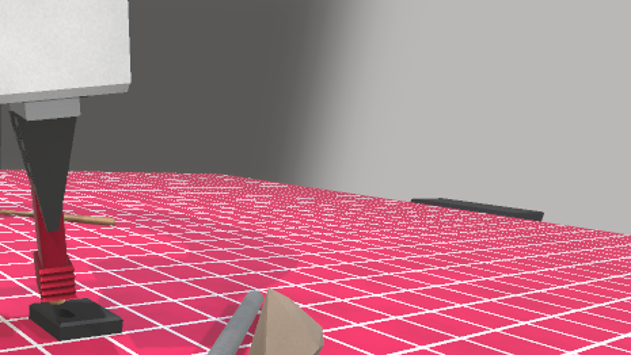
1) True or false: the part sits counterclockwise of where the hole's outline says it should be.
False.
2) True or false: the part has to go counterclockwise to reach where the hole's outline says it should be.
True.
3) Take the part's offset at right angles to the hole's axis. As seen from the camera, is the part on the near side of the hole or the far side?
near
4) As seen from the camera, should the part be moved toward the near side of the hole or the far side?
far
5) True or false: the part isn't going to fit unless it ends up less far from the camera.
False
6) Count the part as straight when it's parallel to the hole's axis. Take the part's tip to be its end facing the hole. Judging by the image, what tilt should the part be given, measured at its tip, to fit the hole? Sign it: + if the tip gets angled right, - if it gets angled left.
-8°
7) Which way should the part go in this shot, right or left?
It should go right.
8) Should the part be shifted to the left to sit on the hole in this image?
No
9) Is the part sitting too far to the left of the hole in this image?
Yes
